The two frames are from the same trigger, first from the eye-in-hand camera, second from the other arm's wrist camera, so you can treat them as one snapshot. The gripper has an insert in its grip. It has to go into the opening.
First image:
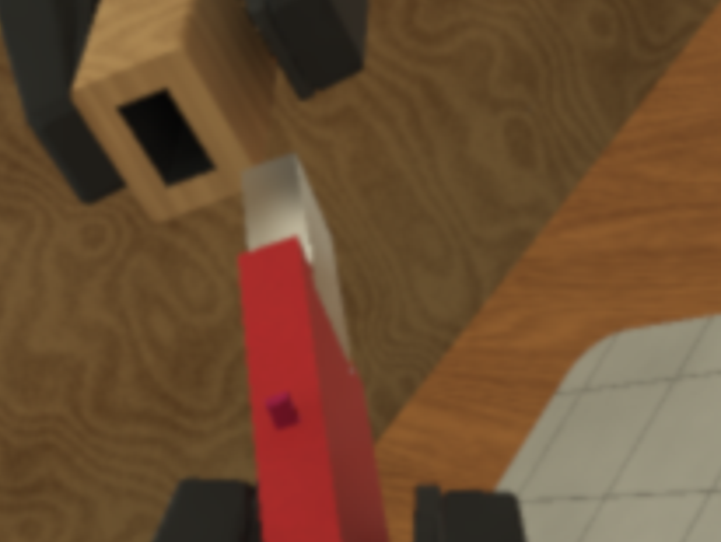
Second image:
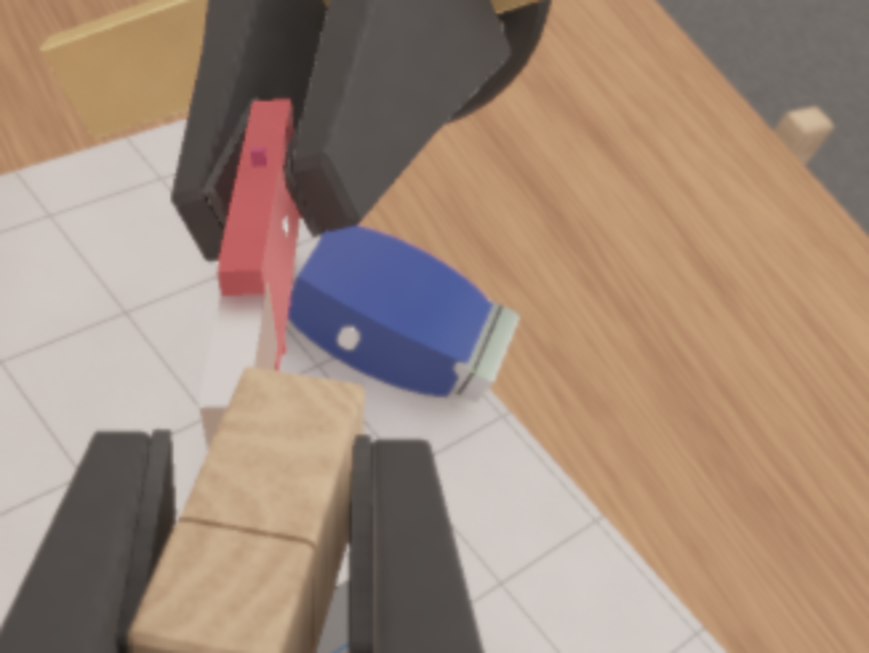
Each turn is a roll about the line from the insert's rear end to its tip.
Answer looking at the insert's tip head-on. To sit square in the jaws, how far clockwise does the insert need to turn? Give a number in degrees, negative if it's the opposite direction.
-19
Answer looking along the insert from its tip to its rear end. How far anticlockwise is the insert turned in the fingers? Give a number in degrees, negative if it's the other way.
-19
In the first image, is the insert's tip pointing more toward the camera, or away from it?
away
